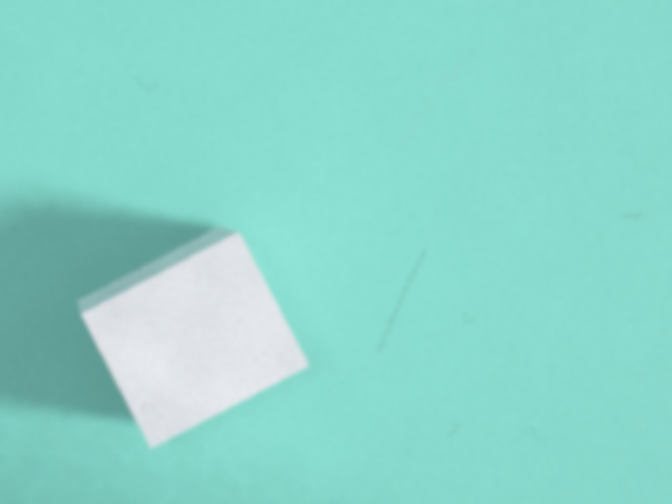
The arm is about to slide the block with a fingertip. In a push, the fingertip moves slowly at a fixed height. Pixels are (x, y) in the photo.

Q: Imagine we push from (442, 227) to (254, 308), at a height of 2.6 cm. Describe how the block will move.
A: It slides along with almost no turn.
